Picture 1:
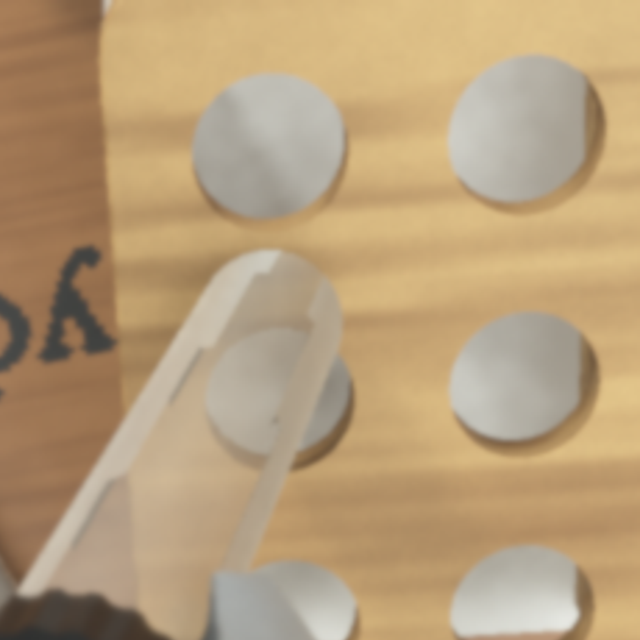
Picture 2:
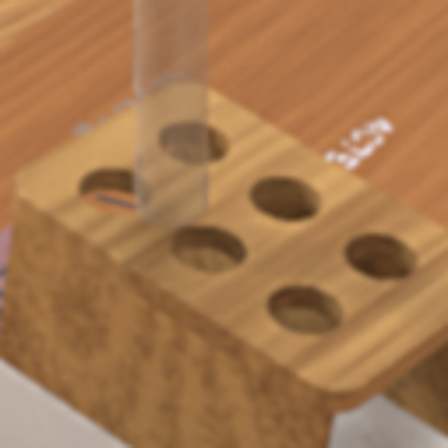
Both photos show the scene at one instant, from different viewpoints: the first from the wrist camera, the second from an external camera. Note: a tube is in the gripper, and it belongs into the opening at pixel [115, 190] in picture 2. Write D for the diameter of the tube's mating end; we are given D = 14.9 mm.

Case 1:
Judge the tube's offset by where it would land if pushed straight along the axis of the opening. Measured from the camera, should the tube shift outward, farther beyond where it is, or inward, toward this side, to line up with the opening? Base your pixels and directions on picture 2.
Outward
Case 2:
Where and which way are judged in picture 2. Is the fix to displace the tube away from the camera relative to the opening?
Yes
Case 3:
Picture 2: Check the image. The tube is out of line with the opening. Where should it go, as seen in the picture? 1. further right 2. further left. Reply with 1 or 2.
2
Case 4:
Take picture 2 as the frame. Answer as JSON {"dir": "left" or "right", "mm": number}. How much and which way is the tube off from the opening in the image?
{"dir": "right", "mm": 12.4}
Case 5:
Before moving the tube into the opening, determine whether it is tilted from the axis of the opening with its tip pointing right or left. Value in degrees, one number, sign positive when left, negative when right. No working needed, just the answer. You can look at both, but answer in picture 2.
-7
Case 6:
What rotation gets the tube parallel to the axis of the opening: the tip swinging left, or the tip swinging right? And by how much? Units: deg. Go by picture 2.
7° left
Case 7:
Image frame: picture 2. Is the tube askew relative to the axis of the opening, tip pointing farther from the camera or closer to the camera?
Farther
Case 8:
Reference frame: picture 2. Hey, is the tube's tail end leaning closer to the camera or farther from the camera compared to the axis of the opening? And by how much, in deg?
8° closer
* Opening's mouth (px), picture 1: (270, 154)
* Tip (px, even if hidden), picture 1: (272, 319)
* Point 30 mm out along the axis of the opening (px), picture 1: (287, 222)
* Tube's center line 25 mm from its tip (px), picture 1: (236, 390)
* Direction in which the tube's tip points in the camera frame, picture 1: [0.19, -0.45, 0.87]
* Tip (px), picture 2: (172, 206)
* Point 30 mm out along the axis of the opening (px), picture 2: (132, 76)
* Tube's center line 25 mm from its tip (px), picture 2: (171, 120)
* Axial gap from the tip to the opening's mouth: 5.4 mm
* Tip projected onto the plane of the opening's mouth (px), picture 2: (168, 226)
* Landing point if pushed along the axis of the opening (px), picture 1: (269, 306)
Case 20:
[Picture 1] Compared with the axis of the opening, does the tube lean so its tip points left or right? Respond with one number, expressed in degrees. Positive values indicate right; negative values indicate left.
+11
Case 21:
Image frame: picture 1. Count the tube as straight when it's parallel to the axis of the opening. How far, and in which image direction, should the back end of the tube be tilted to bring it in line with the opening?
11° to the right
